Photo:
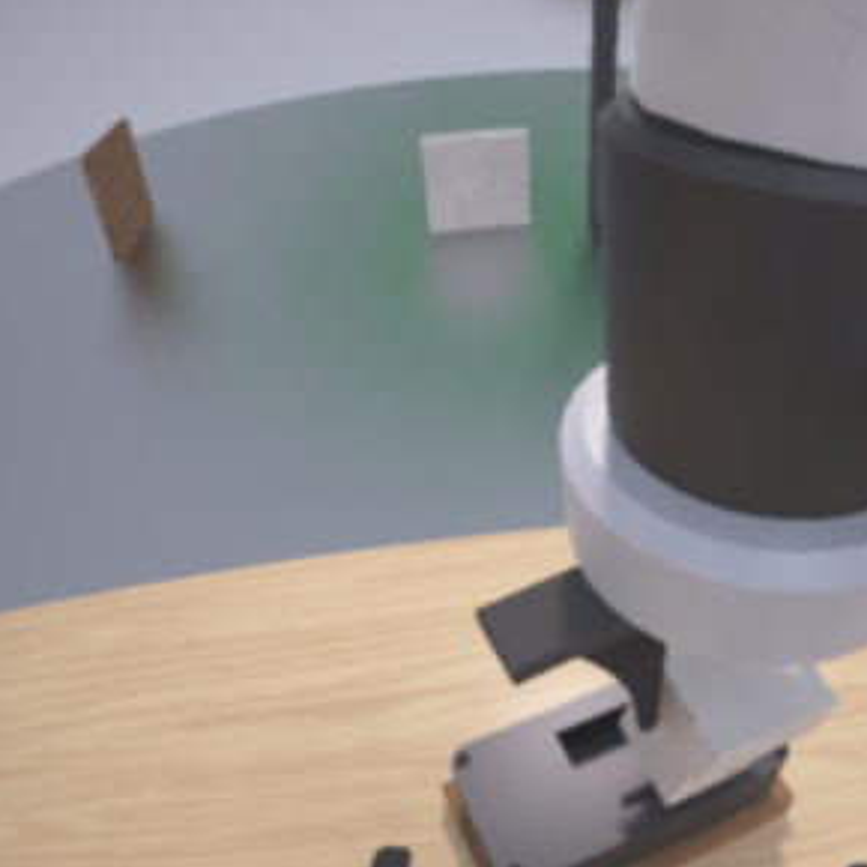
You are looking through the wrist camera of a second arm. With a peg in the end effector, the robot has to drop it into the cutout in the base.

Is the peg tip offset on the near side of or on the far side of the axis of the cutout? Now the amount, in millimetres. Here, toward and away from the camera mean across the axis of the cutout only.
Far side, 4.0 mm

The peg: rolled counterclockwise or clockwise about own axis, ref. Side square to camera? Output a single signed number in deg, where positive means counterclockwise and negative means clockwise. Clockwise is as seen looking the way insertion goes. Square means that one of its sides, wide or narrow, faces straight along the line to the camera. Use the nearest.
-28

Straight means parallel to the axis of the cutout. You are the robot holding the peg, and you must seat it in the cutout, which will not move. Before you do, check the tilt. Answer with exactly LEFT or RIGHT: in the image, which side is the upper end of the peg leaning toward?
RIGHT

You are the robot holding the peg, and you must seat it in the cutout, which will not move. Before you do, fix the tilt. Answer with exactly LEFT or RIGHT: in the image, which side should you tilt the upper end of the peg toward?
LEFT

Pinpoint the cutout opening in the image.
[624, 754]

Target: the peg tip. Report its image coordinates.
[682, 747]

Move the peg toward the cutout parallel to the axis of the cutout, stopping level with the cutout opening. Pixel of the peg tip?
[680, 754]

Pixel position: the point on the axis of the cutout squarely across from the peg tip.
[625, 747]
